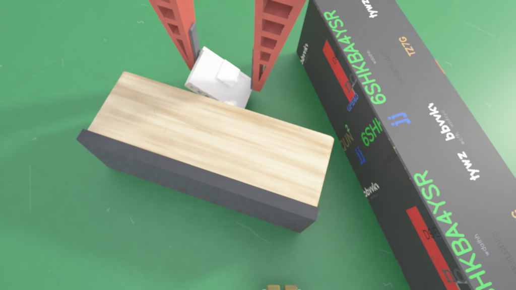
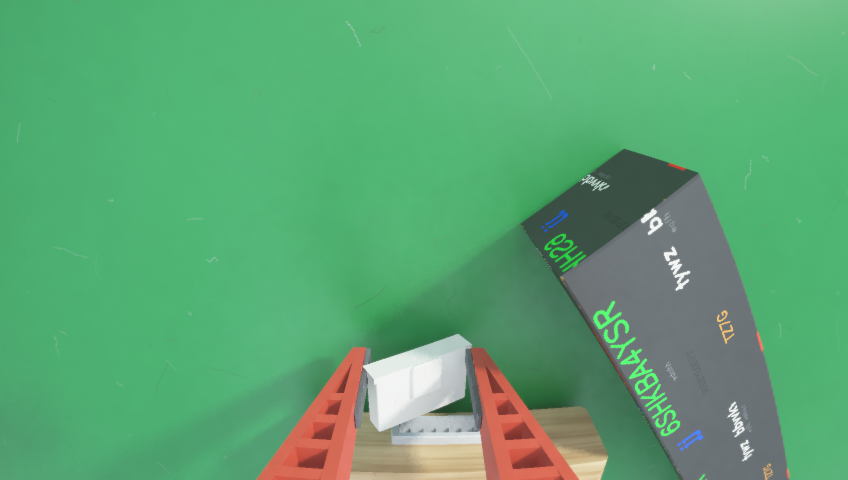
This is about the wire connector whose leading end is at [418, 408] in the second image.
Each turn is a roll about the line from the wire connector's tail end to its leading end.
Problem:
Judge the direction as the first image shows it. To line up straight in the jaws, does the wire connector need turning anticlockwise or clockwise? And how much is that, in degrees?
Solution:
anticlockwise, 32°
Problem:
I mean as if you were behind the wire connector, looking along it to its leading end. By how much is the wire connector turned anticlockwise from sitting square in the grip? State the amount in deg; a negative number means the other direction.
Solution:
+32
